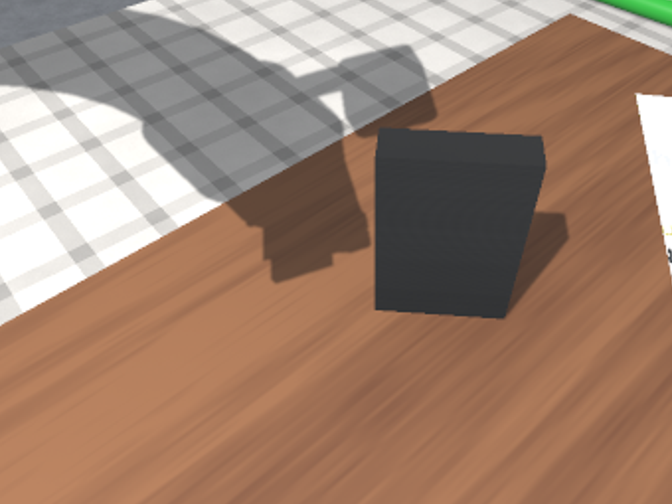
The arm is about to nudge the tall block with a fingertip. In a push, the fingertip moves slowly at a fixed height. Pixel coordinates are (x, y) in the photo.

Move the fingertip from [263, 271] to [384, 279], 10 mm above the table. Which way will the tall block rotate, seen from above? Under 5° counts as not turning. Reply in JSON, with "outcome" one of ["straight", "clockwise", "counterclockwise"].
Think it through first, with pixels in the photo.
In the photo, it goes mostly right.
The center of mass is at [448, 233]. Projected to the push's height, it's at [441, 283].
The push's line passes through the center of mass.
Pushing right, through the center of mass, slides it with almost no turn.
Answer: {"outcome": "straight"}
